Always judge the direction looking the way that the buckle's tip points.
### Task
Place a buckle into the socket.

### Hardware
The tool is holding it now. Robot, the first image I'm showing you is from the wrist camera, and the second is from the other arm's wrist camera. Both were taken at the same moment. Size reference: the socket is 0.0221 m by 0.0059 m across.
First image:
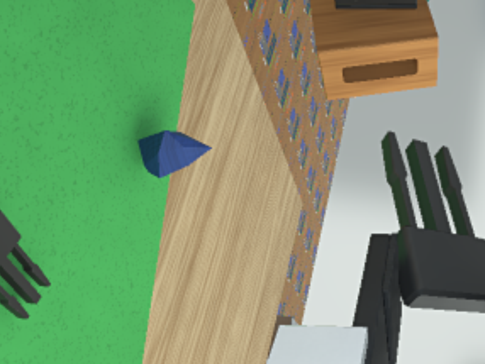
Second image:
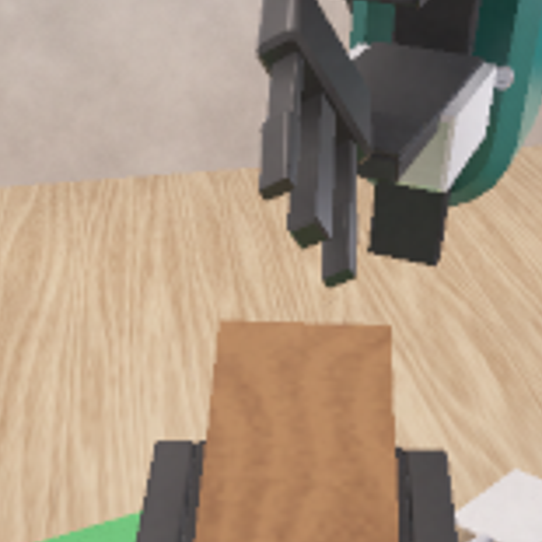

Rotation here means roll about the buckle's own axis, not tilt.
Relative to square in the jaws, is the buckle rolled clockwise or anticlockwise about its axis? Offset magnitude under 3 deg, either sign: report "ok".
Clockwise
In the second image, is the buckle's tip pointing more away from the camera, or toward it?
Toward
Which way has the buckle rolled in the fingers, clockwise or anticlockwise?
Clockwise
